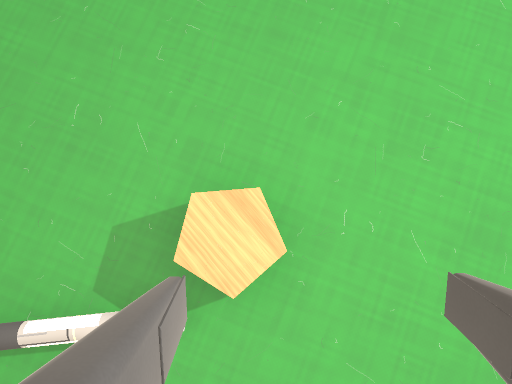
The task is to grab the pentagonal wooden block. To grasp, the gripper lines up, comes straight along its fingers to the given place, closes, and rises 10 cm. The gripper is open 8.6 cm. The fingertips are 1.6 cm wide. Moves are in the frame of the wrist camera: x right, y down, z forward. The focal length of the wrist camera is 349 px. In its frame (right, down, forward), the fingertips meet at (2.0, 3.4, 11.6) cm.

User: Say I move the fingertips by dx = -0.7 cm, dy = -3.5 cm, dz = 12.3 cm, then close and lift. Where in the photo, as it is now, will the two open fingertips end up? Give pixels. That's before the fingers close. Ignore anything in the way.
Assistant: (212, 192) and (338, 190)

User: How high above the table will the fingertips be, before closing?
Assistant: 0.8 cm

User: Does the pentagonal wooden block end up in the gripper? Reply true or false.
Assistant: false
